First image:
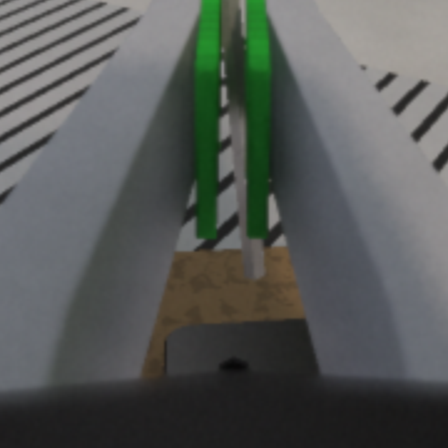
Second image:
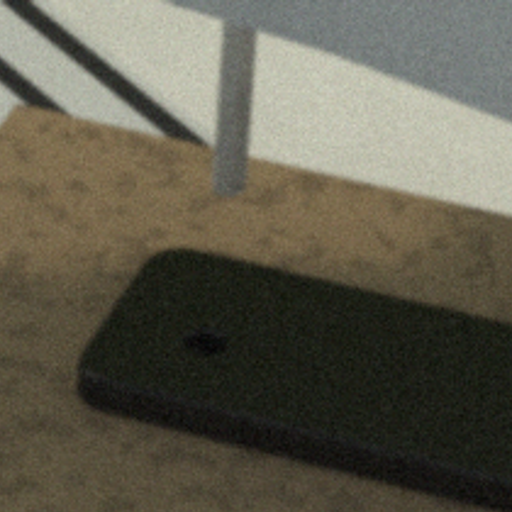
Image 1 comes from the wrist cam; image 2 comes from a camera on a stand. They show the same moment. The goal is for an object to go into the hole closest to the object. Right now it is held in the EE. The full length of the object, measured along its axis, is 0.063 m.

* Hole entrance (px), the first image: (234, 369)
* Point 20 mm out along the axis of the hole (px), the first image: (235, 251)
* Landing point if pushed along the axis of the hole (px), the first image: (253, 367)
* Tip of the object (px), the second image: (228, 188)
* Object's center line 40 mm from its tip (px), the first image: (230, 22)
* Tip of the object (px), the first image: (254, 273)
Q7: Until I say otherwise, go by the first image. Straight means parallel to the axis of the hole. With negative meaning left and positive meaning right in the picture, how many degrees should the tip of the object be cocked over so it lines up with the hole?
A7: -5°
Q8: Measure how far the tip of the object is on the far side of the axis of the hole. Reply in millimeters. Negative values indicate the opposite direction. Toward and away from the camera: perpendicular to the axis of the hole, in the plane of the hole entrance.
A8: 0.4
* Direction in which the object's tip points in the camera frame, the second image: [0.07, 0.68, 0.73]
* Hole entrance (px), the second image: (207, 341)
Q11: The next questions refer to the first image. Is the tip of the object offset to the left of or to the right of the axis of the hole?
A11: Right
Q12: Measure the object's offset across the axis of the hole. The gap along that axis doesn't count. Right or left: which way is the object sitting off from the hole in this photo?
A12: right
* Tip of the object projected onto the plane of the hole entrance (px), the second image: (215, 325)
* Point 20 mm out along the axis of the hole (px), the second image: (224, 168)
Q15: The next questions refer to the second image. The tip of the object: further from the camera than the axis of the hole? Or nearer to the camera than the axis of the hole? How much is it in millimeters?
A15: Further, 2.9 mm
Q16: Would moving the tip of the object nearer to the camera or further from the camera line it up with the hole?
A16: Nearer
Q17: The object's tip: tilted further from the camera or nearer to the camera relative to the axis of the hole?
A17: Further
